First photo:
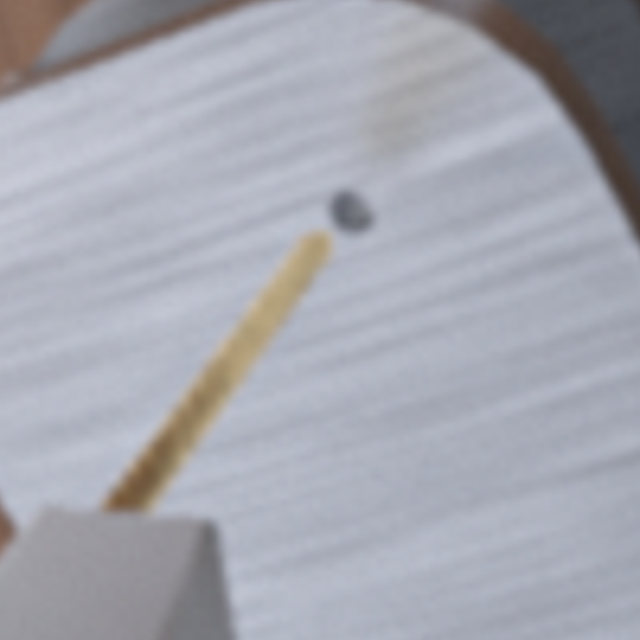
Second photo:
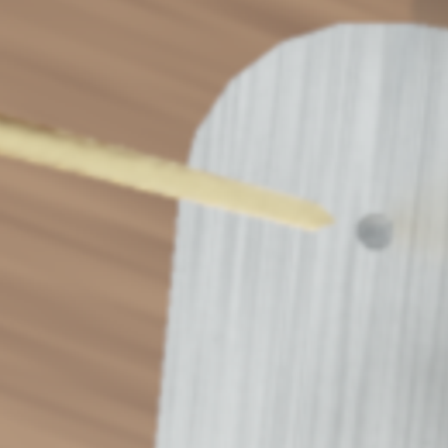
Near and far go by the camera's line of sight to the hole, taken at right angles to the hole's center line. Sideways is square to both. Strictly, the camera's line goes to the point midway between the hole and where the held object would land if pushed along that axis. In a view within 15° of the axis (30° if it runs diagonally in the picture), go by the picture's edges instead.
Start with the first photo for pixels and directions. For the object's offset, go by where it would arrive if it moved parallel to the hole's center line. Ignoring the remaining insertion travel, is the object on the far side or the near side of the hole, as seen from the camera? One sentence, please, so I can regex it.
It is on the near side.
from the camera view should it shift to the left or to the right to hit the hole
to the right
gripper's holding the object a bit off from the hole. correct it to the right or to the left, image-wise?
to the right
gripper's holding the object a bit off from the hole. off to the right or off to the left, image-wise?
to the left
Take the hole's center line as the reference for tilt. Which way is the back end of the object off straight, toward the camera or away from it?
Toward the camera, by 6°.
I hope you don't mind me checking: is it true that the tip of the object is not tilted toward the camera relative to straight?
Yes
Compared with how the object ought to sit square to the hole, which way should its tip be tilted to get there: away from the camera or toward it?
Toward it
